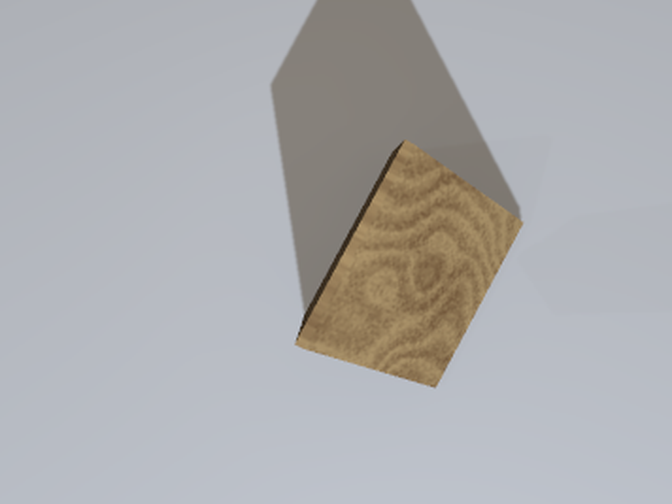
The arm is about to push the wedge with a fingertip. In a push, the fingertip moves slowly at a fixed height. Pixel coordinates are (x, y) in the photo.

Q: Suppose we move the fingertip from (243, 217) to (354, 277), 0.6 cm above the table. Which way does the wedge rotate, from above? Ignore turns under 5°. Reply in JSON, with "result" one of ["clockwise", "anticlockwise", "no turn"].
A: {"result": "anticlockwise"}

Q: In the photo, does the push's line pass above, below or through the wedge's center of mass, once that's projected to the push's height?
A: Below it

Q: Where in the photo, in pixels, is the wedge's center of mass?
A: (398, 262)

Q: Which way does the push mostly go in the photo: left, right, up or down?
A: right
